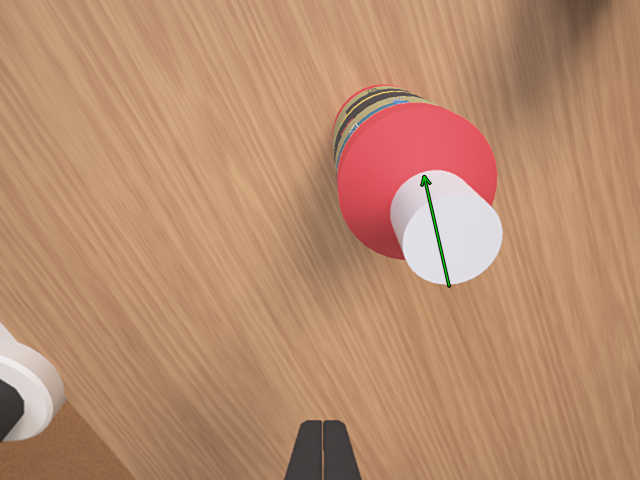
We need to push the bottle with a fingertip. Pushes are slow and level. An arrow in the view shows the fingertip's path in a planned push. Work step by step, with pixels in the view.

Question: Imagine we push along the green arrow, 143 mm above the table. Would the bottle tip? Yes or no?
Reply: Center of mass: [397, 160]
Path: [449, 286] to [424, 176]
The push is 143 mm up, and the edge of the base is 31 mm past the center of mass.
Tipping takes table friction over about 0.2, and most tables have more.
Answer: Yes
